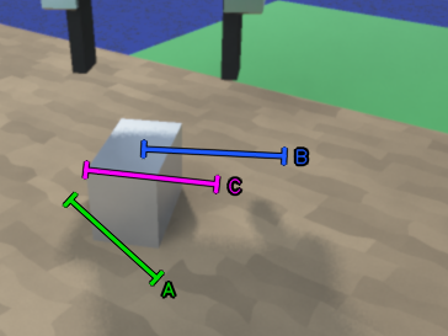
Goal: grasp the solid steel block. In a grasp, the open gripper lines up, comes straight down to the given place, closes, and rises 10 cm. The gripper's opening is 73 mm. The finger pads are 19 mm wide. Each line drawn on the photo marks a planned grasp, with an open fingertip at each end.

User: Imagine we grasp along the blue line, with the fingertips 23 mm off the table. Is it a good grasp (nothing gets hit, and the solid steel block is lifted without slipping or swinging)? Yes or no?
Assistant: No
